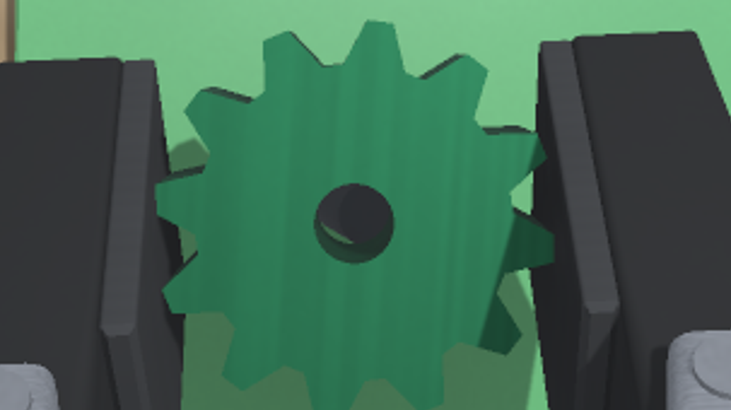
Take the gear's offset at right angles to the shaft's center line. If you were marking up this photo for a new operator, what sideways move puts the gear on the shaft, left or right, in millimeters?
Right, 1.8 mm
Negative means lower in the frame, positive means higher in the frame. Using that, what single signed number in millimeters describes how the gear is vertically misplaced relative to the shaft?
+0.8 mm
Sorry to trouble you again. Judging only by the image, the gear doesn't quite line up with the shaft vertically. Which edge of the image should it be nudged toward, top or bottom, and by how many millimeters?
Bottom, 0.8 mm
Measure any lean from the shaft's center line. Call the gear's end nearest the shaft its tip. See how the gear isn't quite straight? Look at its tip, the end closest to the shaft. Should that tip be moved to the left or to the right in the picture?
Left
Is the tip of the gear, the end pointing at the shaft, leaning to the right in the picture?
Yes
